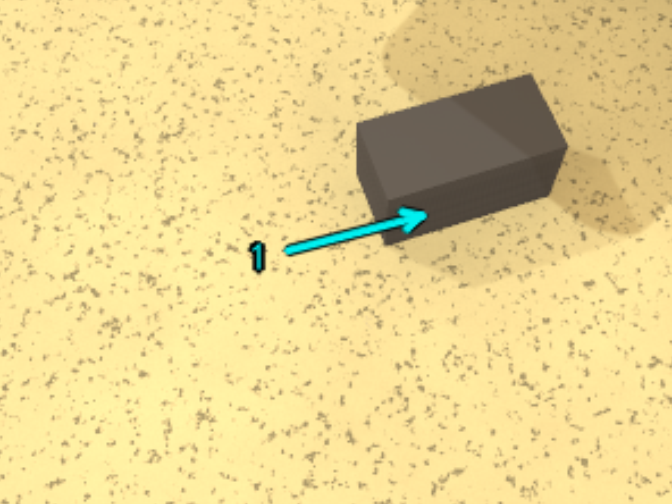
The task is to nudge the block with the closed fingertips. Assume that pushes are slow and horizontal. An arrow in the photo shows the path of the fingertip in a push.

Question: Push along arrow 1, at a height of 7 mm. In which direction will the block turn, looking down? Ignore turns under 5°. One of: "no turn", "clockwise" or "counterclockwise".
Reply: counterclockwise
